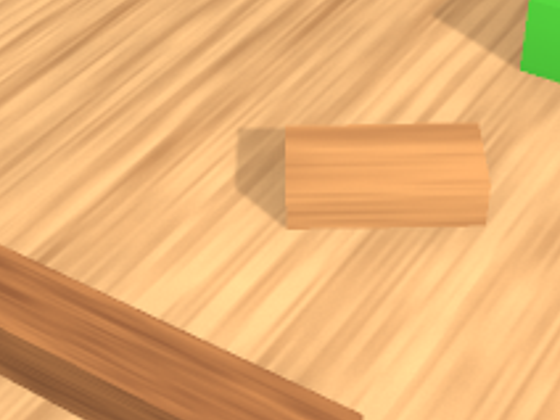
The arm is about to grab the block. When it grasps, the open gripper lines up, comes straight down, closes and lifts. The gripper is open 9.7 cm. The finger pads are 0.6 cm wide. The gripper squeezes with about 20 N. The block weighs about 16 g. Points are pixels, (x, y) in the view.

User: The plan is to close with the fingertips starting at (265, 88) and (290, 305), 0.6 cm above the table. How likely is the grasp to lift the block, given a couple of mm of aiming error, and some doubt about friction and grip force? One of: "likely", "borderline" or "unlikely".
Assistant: borderline
